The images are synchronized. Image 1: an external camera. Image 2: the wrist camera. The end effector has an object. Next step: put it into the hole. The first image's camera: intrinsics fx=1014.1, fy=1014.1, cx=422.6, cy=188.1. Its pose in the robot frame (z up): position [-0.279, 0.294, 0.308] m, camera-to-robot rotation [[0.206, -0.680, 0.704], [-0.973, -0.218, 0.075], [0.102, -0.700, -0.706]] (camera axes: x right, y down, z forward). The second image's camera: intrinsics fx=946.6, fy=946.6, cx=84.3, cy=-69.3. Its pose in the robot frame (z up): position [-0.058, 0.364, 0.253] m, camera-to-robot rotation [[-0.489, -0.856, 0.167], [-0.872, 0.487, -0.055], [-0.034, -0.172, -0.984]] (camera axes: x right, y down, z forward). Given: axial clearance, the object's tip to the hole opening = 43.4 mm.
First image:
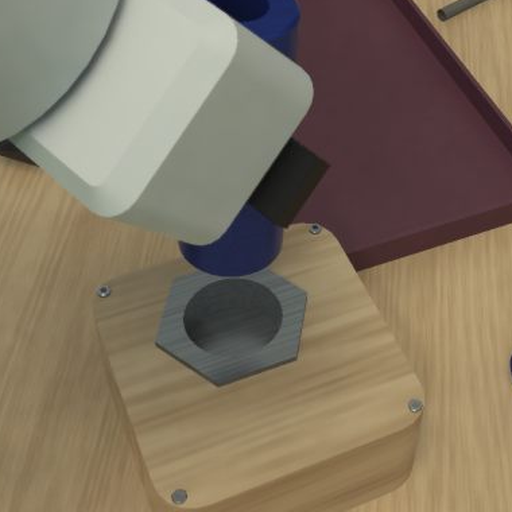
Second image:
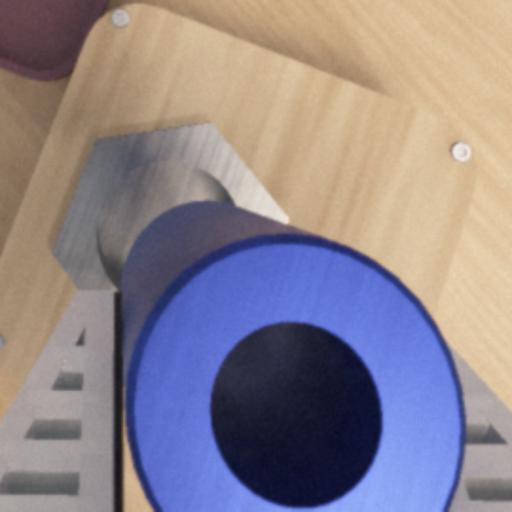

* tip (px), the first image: (230, 238)
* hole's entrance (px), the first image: (233, 316)
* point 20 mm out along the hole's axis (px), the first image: (231, 276)
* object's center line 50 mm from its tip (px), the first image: (234, 102)
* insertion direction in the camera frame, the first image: [-0.10, 0.70, 0.71]
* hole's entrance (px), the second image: (169, 236)
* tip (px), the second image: (209, 292)
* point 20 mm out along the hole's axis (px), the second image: (175, 251)
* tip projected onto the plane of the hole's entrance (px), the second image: (190, 250)
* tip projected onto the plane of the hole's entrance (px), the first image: (235, 329)
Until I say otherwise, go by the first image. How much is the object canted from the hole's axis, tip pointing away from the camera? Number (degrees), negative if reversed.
-2
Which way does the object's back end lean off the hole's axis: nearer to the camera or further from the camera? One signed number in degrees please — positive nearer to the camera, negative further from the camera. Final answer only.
-2
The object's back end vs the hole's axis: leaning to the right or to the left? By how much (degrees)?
right, 3 degrees
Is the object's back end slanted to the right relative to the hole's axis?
yes
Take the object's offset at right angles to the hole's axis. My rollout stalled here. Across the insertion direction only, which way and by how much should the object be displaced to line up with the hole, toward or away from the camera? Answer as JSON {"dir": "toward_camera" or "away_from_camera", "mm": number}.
{"dir": "away_from_camera", "mm": 5.2}
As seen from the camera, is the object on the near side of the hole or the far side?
near
